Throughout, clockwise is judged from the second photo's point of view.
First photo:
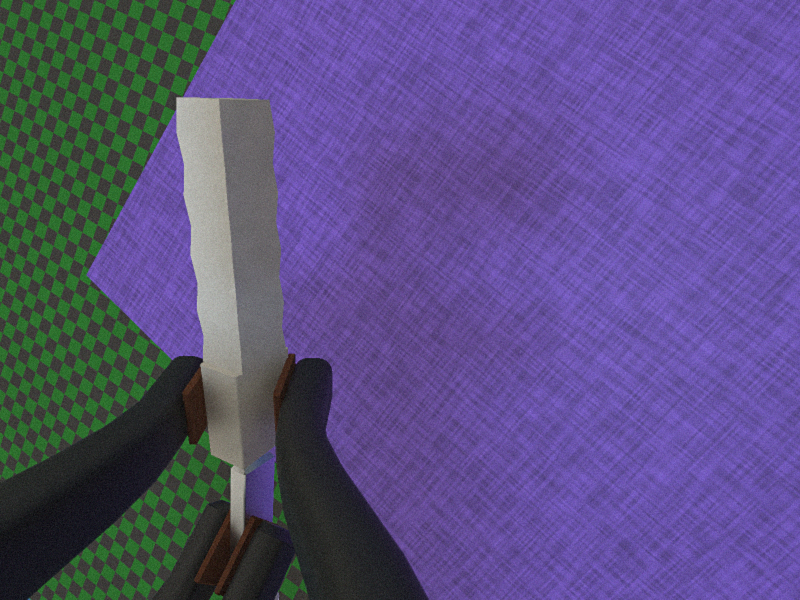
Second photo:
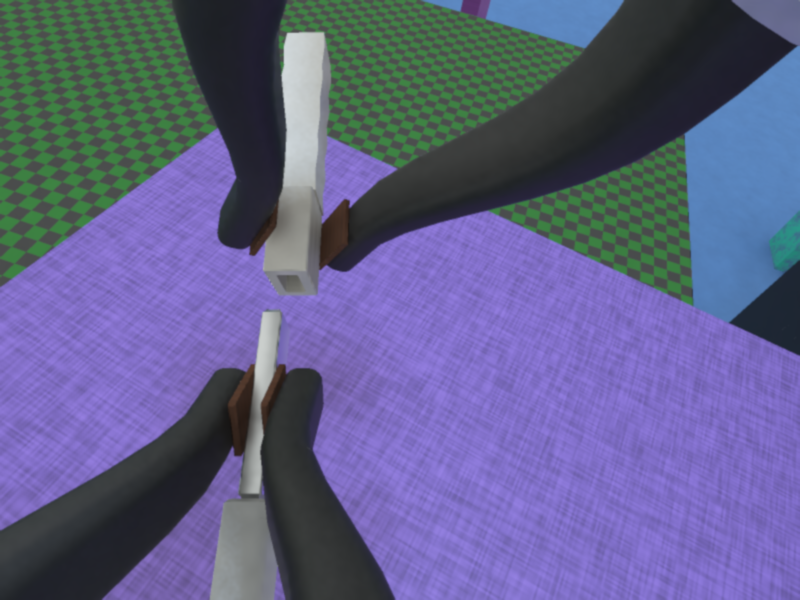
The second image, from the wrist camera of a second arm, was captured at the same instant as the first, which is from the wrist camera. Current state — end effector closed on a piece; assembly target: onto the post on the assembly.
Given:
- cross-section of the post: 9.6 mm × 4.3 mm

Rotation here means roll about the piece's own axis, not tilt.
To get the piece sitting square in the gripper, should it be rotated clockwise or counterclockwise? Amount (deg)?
31° clockwise
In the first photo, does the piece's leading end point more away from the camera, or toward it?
Away
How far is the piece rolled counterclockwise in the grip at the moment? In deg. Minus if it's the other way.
31
